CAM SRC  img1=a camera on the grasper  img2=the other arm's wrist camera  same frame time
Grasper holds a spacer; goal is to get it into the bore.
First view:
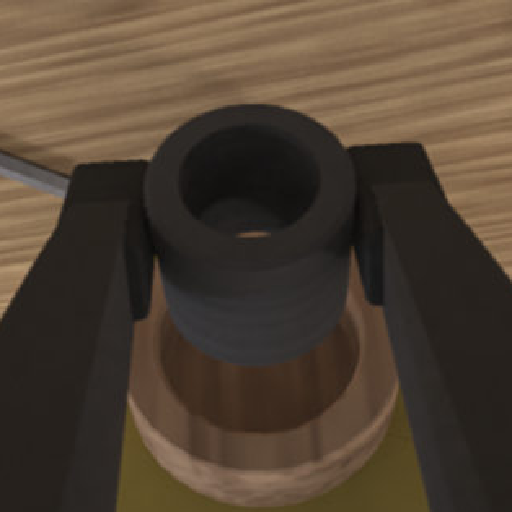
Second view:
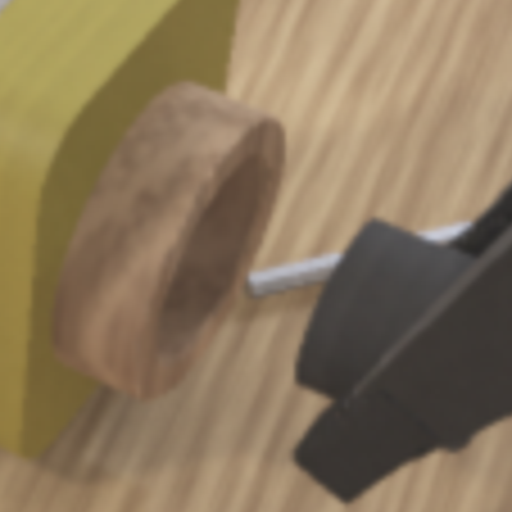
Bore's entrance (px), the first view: [259, 334]
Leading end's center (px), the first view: [256, 283]
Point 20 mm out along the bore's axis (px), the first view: [254, 258]
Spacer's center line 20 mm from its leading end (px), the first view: [249, 188]
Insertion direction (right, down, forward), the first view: [0.05, 0.62, 0.78]
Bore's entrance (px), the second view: [212, 262]
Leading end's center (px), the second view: [337, 302]
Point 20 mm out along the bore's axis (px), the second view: [352, 321]
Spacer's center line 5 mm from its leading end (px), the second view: [374, 317]
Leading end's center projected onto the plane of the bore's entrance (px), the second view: [214, 250]
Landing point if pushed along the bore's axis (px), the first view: [260, 348]
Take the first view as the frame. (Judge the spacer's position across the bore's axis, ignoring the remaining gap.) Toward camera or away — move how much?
2.2 mm away from the camera.
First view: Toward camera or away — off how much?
2.2 mm toward the camera.
